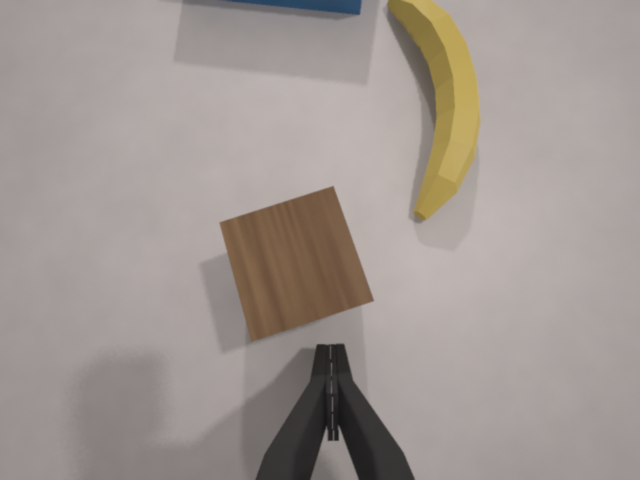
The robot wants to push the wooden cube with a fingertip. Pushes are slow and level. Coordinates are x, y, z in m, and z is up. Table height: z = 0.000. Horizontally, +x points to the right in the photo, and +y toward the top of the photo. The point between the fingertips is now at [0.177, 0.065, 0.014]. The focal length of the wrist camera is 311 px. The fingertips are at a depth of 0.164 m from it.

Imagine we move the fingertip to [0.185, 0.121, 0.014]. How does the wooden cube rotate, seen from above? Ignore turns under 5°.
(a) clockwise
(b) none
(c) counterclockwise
c

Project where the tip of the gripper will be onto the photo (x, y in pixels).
[344, 257]
